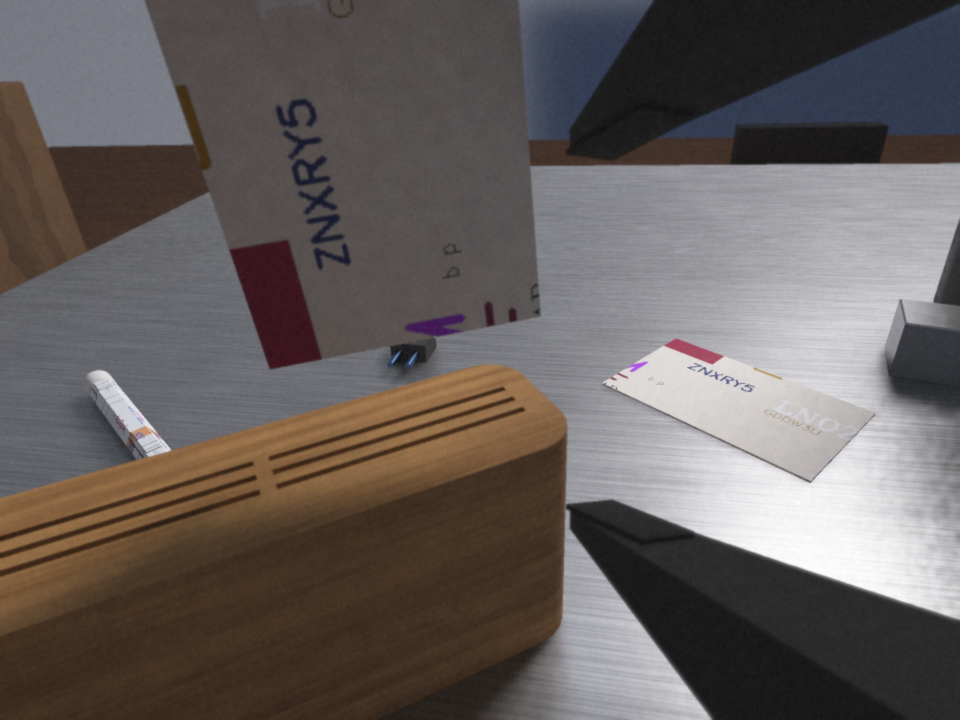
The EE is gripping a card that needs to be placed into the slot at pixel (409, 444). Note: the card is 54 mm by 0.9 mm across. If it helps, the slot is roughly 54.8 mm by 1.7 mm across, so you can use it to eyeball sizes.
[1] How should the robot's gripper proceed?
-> Tilt the card's upper end 3.8° to the right, pivoting on its tip. Turn it 13.6° anticlockwise, as seen from its upper end. Shift the card 2.4 mm to the left and 3.5 mm toward the viewer. Then push it straight in.
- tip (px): [408, 342]
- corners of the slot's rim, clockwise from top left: [278, 483], [520, 407], [523, 411], [280, 488]
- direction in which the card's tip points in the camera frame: [0.11, 0.85, 0.51]

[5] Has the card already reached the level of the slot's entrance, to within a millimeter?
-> no
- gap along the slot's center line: 22.4 mm
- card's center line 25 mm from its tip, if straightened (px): [393, 218]
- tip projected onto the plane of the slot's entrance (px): [419, 433]
